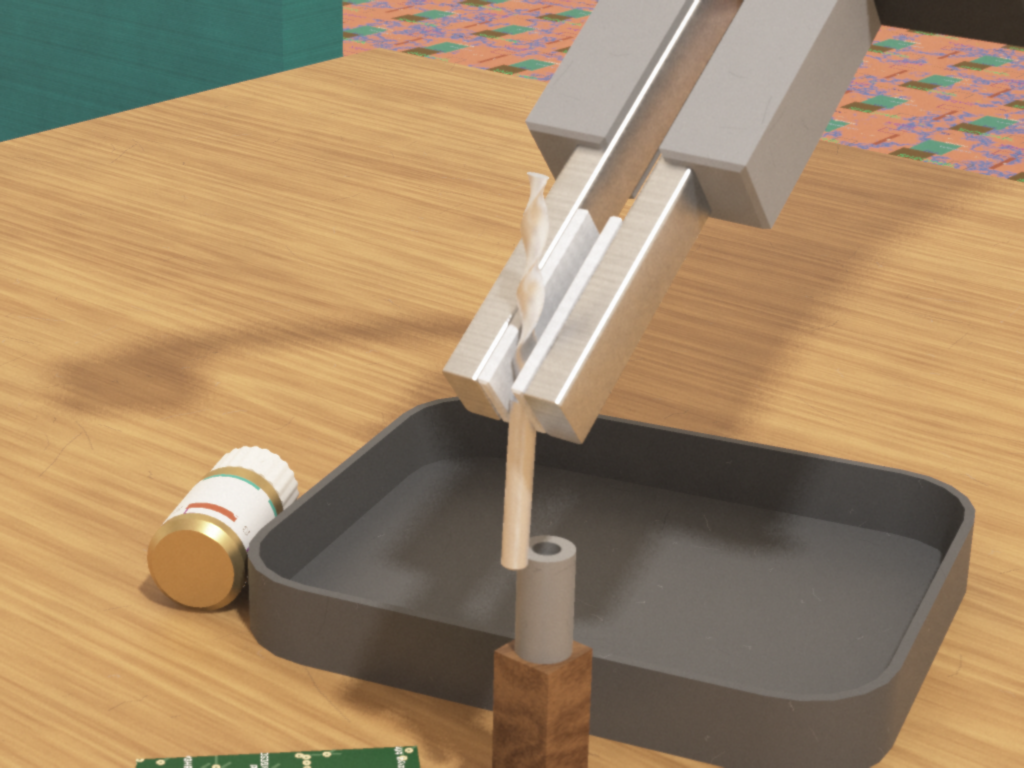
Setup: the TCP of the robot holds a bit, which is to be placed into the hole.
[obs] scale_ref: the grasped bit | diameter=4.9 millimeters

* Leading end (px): (514, 565)
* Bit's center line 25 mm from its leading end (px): (521, 438)
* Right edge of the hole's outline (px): (561, 549)
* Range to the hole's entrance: 38.7 cm
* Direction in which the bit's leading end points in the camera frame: [-0.05, 0.94, 0.33]
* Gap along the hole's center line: 0 mm
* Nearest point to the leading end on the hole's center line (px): (546, 547)
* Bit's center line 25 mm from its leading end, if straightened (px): (517, 441)
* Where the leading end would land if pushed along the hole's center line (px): (514, 567)

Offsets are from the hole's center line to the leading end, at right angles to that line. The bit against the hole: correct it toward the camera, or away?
away

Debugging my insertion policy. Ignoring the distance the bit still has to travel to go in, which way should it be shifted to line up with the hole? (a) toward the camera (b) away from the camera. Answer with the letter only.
b

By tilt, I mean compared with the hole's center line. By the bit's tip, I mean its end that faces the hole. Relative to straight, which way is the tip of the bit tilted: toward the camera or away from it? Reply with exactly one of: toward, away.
toward

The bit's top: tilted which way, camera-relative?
Away from the camera.

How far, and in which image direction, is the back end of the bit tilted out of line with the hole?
2° to the right

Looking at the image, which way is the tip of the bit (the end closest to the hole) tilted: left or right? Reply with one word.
left
